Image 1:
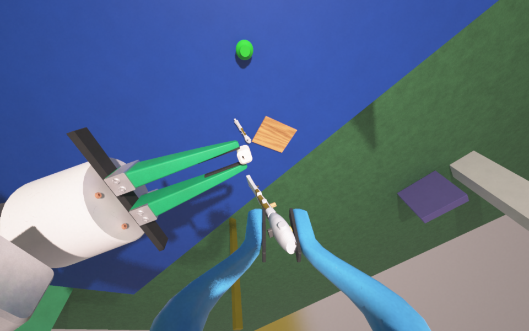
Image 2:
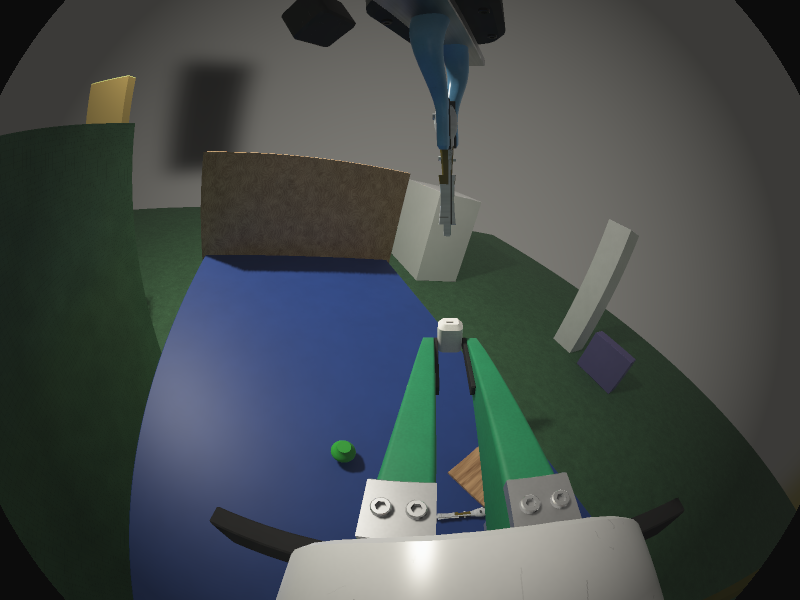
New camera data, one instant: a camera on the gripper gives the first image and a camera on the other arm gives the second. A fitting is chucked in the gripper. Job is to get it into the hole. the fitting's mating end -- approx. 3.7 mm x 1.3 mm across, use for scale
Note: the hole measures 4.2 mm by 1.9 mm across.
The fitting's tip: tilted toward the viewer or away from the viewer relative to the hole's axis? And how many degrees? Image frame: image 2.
11.2° toward
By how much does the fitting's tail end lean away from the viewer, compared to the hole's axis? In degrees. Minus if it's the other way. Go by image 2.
11.2
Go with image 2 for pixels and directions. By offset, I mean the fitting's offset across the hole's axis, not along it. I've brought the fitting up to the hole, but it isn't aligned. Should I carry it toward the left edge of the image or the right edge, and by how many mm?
The right edge, 3.1 mm
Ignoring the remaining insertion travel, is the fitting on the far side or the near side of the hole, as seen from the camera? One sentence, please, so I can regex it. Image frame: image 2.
It is on the far side.
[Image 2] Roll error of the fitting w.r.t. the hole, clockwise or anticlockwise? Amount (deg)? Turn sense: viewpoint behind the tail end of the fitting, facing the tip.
Hard to tell from this view: somewhere between 21.0° clockwise and 36.0° anticlockwise. I'd look again from closer, or from another side.
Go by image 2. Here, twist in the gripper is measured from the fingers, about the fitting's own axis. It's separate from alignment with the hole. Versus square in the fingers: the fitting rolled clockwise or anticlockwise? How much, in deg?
Hard to tell from this view: somewhere between 3.0° anticlockwise and 60.0° anticlockwise. I'd look again from closer, or from another side.
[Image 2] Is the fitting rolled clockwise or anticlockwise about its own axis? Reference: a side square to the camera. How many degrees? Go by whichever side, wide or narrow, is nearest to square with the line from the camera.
Unclear from this view: somewhere between 41.0° clockwise and 18.0° anticlockwise. I'd look again from closer, or from another side.
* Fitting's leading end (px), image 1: (247, 177)
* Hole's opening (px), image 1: (243, 158)
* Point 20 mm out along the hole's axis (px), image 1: (244, 167)
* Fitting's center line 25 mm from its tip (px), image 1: (258, 194)
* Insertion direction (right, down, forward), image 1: [-0.15, -0.39, 0.91]
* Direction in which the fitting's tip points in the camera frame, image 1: [-0.33, -0.33, 0.89]
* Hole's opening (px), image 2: (449, 322)
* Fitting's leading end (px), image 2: (447, 236)
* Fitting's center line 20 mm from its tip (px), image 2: (447, 194)
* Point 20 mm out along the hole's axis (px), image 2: (451, 286)
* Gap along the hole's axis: 44.9 mm
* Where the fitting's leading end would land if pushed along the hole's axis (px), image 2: (444, 320)
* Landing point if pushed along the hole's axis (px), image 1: (243, 154)
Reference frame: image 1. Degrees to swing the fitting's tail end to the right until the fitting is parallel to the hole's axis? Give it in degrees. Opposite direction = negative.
-11.0
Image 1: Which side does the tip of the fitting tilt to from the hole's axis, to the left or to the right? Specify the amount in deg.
11.0° left
